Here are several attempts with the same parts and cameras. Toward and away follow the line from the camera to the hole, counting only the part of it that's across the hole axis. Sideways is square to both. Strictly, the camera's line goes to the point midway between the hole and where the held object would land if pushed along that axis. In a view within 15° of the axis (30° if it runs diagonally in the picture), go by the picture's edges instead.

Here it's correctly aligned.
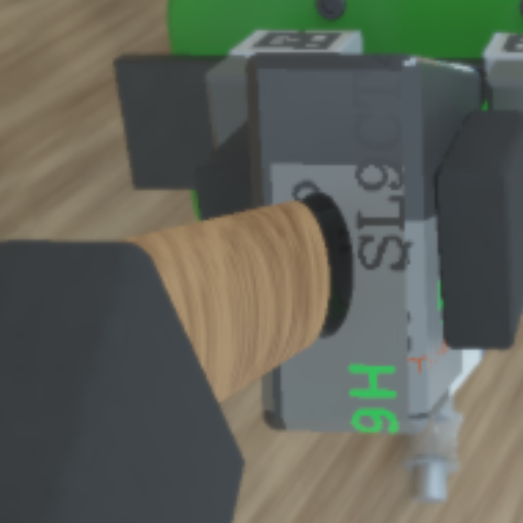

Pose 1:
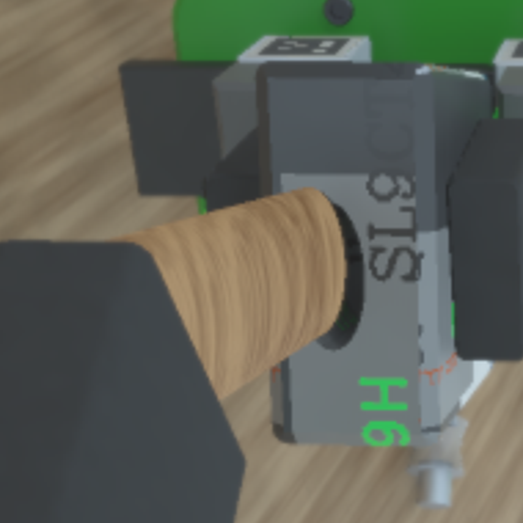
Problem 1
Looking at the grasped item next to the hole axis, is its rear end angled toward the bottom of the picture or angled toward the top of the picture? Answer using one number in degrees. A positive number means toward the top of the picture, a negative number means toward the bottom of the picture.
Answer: -1
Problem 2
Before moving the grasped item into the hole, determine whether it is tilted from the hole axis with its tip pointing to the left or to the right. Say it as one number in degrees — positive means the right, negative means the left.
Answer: 1
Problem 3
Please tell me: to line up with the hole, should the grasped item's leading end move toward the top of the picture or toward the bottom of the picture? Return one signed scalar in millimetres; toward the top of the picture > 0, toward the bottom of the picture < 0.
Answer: -2.6
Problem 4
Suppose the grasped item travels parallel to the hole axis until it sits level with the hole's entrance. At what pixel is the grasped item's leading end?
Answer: (329, 255)

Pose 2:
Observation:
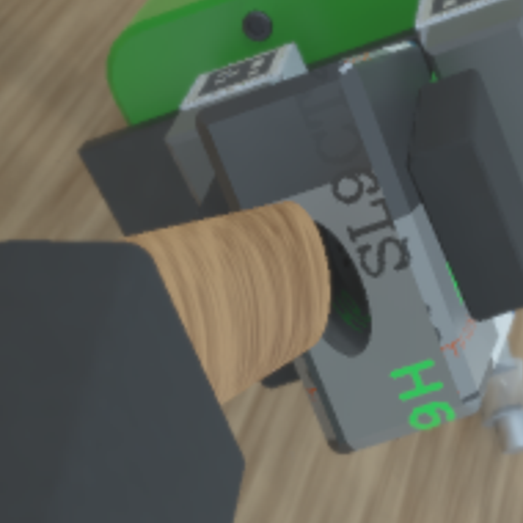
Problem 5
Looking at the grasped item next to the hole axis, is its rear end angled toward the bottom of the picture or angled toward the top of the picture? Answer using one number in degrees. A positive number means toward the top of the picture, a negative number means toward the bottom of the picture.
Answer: 5
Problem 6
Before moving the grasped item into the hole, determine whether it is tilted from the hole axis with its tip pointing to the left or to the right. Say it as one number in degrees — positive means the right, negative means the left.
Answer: 2
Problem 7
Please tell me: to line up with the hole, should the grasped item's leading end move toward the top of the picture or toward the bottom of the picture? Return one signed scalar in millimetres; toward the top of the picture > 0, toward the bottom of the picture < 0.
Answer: -4.2
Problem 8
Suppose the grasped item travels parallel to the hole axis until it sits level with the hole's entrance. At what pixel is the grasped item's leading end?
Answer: (320, 255)

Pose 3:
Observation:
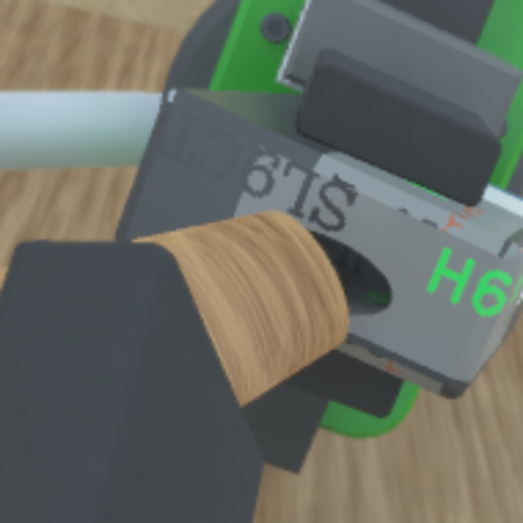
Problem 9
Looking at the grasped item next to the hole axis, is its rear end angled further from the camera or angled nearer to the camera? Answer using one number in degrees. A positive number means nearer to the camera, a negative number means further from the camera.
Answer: 0
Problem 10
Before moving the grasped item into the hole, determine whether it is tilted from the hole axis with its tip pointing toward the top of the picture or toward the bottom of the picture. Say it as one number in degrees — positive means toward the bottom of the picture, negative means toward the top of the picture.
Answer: 0
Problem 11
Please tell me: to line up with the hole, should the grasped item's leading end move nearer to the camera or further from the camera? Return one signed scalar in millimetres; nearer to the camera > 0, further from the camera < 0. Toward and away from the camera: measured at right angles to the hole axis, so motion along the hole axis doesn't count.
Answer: 0.3
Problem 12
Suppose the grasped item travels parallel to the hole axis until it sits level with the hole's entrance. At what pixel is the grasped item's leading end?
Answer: (319, 271)
